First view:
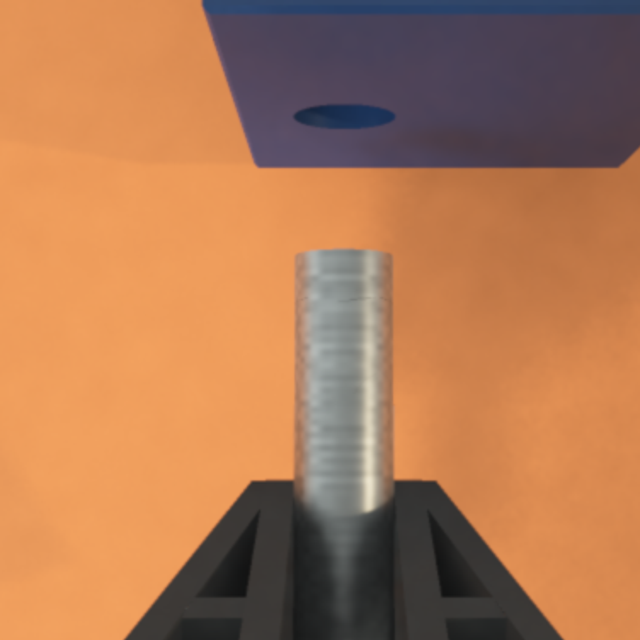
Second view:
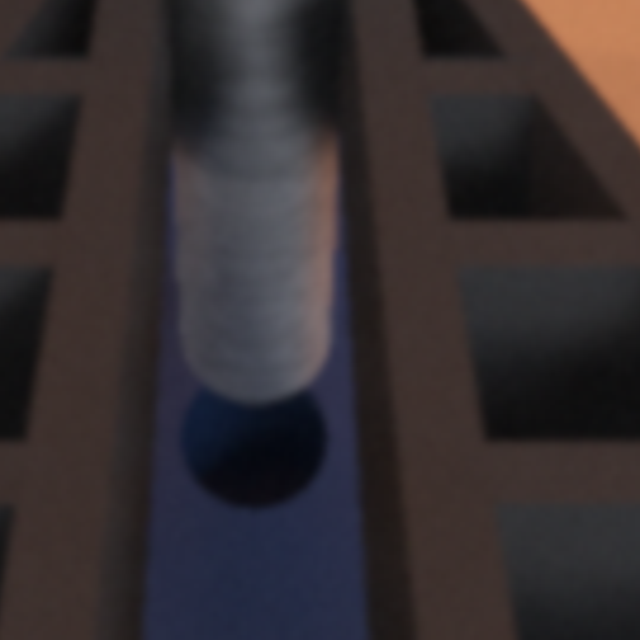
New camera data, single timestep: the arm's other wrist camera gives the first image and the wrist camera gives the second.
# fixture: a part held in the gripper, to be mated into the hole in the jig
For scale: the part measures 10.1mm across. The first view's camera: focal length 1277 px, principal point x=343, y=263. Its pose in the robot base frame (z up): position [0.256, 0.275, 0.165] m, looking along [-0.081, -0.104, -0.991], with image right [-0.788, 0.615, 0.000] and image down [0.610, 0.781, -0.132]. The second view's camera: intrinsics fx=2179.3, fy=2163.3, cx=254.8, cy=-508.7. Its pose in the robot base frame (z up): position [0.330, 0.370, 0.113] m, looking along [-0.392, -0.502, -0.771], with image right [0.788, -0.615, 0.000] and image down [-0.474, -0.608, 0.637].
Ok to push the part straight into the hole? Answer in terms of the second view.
Yes. It's lined up and straight, so guide it straight in.
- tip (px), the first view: x=343, y=255
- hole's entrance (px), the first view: x=344, y=117
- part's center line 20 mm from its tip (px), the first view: x=343, y=452
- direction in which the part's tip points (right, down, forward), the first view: [0.00, -0.99, 0.13]
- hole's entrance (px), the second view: x=254, y=435
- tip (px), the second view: x=255, y=331
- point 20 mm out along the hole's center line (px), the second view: x=254, y=288
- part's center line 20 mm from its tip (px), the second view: x=255, y=163
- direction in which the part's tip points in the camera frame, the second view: [0.00, 0.77, 0.64]
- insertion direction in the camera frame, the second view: [0.00, 0.77, 0.64]
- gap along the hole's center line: 14.6 mm
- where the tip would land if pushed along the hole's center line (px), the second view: x=255, y=437
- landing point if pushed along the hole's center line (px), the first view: x=343, y=116
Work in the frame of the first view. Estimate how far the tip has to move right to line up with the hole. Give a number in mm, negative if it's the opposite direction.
+0.1
